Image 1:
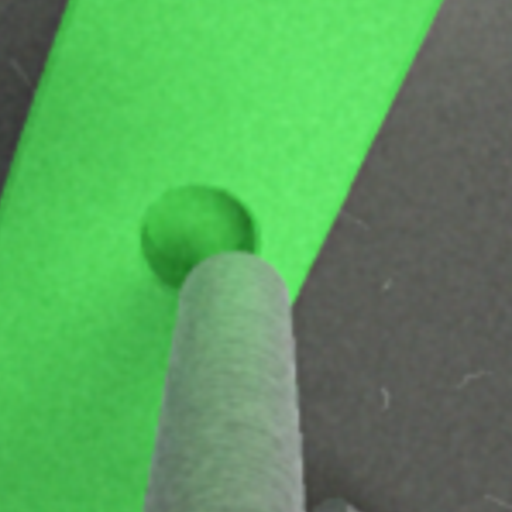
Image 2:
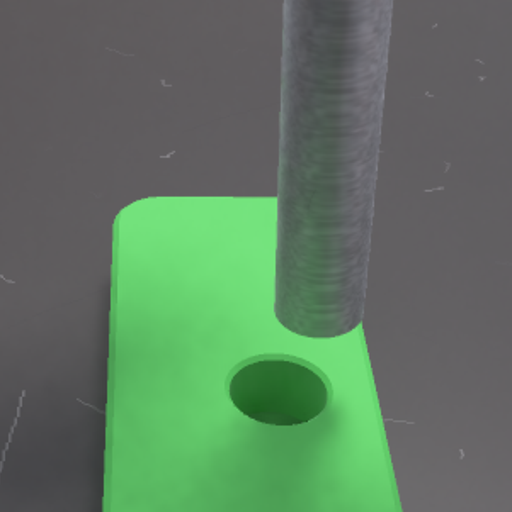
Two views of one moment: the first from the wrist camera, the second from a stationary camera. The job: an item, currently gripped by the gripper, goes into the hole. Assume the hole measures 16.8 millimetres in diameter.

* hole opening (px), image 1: (198, 243)
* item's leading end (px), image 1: (234, 302)
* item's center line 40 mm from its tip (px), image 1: (226, 466)
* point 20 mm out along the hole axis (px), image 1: (200, 294)
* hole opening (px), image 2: (278, 388)
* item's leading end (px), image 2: (318, 309)
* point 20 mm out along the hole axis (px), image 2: (288, 295)
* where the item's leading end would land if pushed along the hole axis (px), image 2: (308, 389)
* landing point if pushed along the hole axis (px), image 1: (229, 256)
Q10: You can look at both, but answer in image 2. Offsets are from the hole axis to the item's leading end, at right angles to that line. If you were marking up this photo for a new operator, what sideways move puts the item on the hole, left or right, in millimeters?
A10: Left, 5.0 mm
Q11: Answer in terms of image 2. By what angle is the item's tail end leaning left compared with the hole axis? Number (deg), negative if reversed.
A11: 3
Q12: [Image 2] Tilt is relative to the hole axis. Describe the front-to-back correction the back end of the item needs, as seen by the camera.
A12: Leaning away from the camera
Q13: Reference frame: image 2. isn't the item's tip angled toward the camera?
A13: no
